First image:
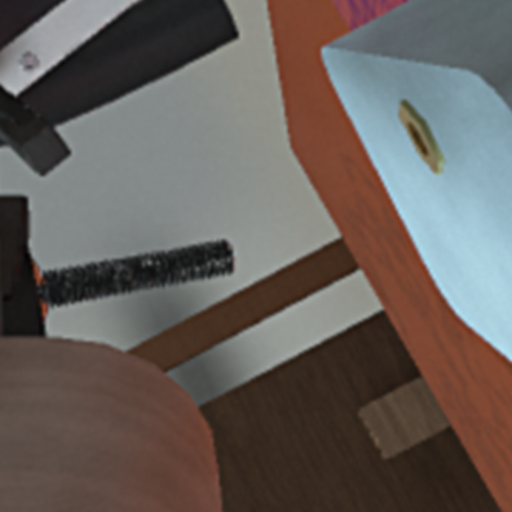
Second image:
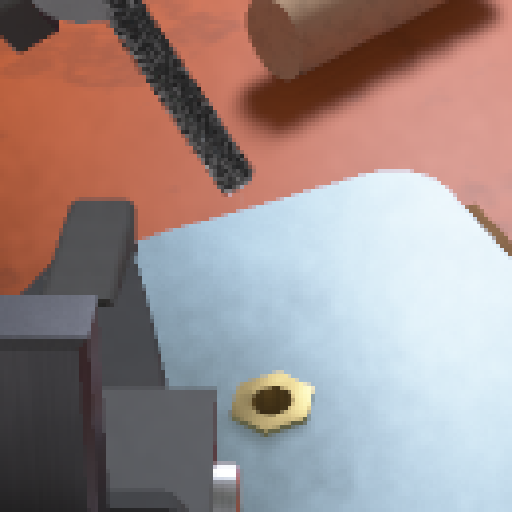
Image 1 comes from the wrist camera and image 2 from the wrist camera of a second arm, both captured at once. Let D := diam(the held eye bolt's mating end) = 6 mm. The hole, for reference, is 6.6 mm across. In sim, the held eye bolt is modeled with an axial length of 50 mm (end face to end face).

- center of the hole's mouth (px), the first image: (418, 139)
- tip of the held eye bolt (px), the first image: (228, 256)
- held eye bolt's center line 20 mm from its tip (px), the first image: (108, 278)
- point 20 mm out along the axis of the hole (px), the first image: (309, 197)
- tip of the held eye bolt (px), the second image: (238, 182)
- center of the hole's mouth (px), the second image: (272, 400)
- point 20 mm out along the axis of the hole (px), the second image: (259, 299)
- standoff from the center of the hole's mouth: 36 mm
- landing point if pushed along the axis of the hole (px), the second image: (261, 373)
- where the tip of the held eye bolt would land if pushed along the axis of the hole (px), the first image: (432, 148)
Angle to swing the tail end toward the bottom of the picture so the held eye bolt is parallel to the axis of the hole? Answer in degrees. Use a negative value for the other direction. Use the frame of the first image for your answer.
+17
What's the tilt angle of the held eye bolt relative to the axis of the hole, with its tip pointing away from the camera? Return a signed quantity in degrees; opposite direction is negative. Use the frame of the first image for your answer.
+21
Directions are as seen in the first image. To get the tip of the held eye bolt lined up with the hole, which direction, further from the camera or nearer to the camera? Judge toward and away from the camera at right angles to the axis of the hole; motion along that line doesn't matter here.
further
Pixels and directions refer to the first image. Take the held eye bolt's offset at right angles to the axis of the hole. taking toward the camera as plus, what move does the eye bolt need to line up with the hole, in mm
-6 mm
